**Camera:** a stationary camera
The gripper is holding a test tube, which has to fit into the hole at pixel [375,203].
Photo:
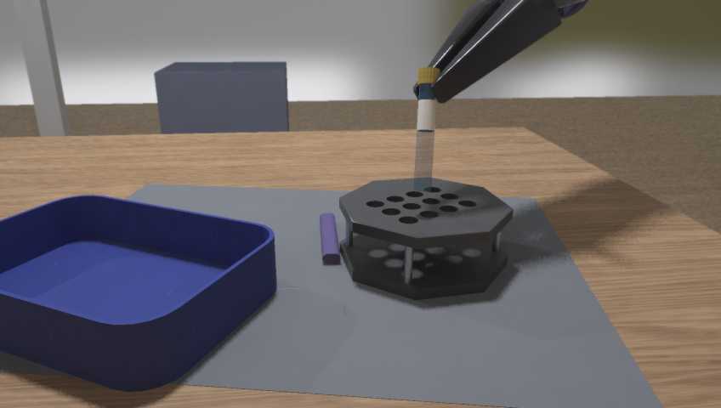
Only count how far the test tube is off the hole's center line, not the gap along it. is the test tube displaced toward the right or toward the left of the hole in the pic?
toward the right

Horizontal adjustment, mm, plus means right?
-29.7 mm

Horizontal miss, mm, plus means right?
29.7 mm

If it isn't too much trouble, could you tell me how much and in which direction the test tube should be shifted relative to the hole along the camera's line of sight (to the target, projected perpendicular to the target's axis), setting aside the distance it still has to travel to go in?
16.7 mm away from the camera

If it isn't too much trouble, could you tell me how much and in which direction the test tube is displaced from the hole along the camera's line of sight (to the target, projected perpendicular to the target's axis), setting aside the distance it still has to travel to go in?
16.7 mm toward the camera

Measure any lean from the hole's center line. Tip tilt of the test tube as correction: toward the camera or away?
As correction, the tip should be tilted 21° away from the camera.

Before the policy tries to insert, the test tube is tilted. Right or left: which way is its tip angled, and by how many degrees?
Left, 2 degrees

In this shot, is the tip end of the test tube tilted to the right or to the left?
It's tilted to the left.

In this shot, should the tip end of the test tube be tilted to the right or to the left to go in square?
It should be tilted to the right.
